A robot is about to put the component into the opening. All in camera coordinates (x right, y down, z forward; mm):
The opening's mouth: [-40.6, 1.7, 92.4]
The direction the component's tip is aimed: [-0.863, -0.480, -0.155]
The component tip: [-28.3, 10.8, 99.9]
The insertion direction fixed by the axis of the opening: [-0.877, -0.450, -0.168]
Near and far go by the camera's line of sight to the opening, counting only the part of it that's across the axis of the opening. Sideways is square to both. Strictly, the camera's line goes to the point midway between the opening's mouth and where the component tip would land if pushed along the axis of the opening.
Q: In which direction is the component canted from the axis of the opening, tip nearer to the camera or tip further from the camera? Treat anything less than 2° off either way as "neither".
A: neither
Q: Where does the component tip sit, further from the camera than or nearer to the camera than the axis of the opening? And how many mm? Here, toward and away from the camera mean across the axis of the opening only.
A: Further, 5.3 mm
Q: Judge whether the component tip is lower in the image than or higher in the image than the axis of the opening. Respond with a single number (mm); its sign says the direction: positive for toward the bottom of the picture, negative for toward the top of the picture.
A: 1.3
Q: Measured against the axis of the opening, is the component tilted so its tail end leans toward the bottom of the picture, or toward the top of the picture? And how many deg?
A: Down, 2°
